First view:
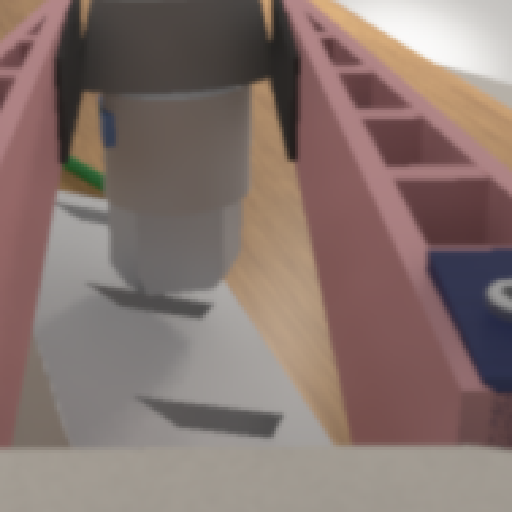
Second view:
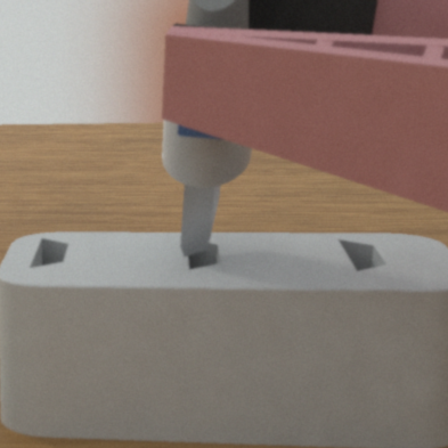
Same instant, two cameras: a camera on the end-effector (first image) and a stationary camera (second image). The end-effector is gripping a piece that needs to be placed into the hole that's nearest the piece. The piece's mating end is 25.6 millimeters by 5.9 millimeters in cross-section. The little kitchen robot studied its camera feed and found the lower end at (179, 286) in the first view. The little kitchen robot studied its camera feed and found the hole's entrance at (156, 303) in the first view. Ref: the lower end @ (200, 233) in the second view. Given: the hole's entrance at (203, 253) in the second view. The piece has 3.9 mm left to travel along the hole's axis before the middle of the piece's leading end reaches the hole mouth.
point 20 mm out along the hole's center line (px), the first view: (191, 209)
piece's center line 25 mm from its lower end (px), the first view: (177, 169)
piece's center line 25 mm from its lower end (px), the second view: (207, 136)
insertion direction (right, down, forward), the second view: [0.04, 0.95, 0.32]
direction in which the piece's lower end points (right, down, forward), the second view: [0.07, 0.76, 0.64]
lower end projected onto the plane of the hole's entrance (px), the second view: (199, 249)
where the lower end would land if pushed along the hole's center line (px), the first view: (172, 303)
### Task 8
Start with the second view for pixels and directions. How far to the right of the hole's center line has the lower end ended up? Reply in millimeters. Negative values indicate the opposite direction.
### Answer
-0.8
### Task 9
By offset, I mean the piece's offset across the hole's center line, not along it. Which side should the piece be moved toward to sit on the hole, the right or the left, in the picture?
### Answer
right
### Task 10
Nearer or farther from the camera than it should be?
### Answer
farther
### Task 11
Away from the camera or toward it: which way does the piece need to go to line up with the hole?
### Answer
toward
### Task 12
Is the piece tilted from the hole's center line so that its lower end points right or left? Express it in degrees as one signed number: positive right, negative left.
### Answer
-2
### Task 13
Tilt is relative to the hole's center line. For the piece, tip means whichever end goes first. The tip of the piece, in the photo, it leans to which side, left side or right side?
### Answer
left
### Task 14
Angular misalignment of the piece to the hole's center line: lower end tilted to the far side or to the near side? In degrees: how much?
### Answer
far side, 21°
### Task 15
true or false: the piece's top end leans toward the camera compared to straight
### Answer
true
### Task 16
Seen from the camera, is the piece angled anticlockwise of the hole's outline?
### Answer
No
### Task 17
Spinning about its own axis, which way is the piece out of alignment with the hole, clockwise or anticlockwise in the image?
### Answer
It's out clockwise.
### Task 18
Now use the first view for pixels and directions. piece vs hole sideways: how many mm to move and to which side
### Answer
2.9 mm, left
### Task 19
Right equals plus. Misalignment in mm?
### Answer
2.9 mm
